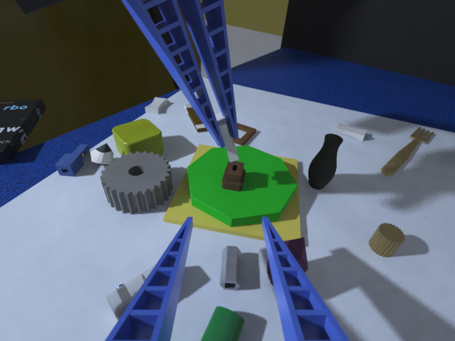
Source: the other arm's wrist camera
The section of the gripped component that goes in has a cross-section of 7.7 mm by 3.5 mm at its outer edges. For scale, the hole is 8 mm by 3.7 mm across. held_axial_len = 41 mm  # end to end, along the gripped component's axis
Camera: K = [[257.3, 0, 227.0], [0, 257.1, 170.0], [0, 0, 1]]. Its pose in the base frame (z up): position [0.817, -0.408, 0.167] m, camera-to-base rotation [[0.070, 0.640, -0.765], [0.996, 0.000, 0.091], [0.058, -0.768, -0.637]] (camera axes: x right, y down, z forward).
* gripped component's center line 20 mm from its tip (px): (228, 142)
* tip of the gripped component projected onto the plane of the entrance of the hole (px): (234, 167)
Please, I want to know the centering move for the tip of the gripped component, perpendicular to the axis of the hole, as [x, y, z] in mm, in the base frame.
[0.0, 0.0, 0.0]
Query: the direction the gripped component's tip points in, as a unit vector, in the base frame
[-0.02, 0.34, -0.94]
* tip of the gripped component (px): (235, 160)
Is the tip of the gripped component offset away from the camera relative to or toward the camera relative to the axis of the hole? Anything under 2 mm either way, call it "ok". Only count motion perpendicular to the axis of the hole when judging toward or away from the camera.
ok
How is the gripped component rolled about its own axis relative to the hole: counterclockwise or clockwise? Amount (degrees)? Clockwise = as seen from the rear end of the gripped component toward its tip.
Can't tell exactly from this view: probably between 1° counterclockwise and 42° counterclockwise. I'd look again from closer, or from another side.
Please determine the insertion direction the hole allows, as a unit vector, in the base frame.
[0.00, 0.00, -1.00]
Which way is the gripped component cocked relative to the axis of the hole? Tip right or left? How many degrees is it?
20° right
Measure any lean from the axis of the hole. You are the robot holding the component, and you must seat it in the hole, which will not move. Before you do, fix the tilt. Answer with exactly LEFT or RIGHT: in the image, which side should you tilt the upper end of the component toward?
RIGHT
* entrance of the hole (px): (234, 167)
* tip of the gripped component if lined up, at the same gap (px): (235, 160)
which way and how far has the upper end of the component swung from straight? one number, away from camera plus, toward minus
-4°
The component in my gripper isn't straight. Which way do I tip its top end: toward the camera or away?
Away from the camera.
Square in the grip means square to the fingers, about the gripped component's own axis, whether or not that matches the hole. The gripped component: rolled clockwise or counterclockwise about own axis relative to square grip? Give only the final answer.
clockwise
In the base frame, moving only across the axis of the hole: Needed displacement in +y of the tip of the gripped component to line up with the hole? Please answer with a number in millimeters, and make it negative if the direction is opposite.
0
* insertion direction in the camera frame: [-0.06, 0.77, 0.64]
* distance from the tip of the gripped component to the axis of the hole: 0 mm
